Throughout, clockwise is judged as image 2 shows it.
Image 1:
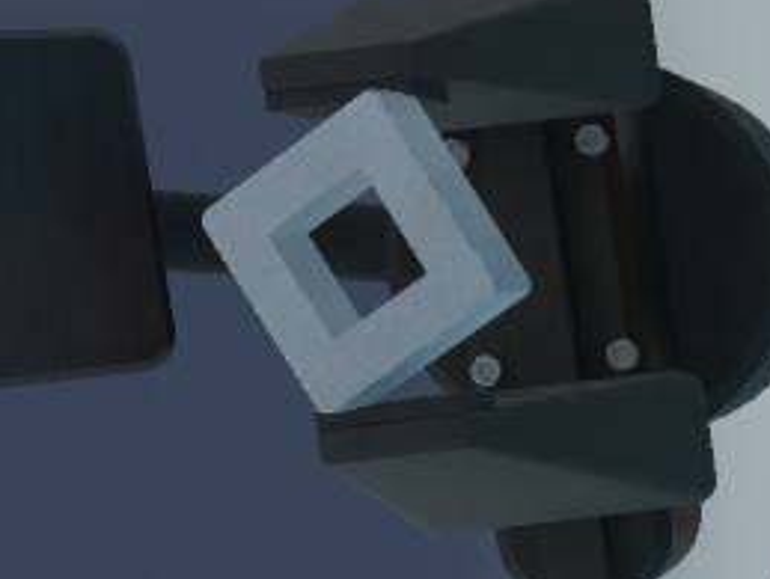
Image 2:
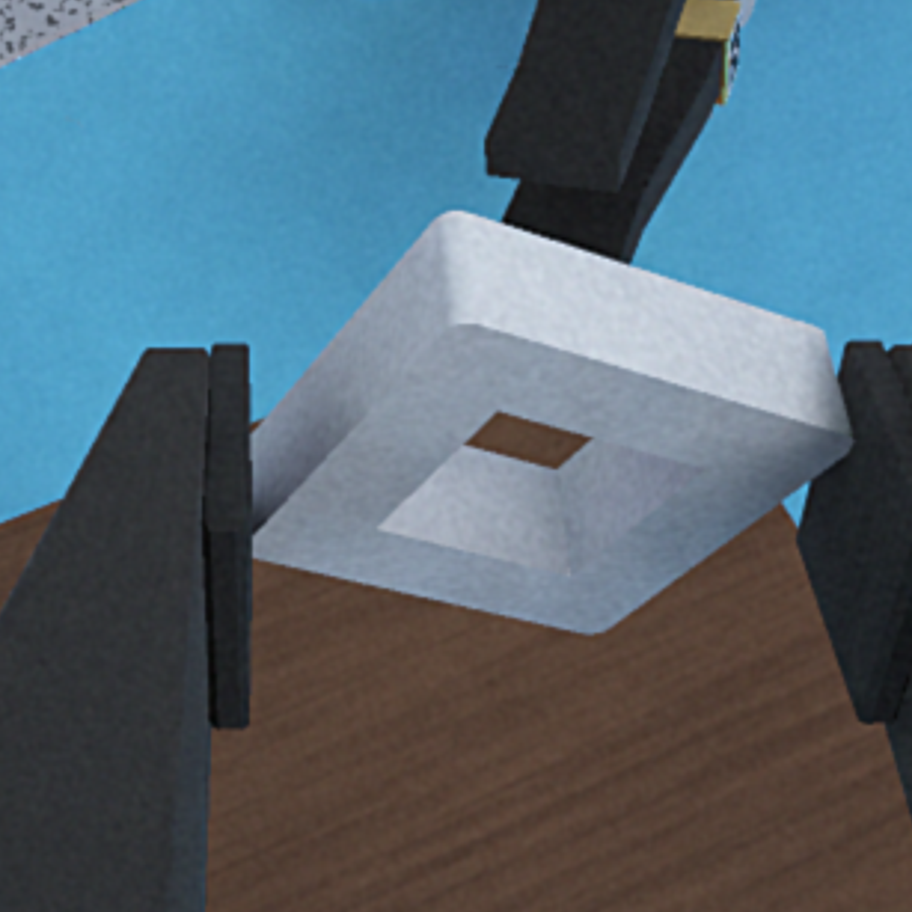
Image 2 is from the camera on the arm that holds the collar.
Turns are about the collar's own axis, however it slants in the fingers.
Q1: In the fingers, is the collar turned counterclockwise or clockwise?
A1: Clockwise
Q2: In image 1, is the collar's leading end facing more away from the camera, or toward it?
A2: Toward
